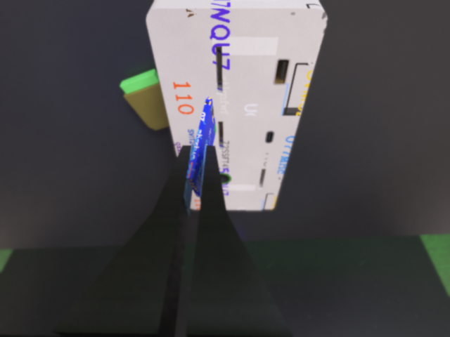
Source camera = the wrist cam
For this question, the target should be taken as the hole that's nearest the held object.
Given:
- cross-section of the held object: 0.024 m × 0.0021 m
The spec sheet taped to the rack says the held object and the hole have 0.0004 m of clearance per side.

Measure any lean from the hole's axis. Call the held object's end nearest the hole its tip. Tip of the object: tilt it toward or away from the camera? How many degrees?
Away, 19°

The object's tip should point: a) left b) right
a

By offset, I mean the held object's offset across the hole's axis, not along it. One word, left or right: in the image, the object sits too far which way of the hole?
left

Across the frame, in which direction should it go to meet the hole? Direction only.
right
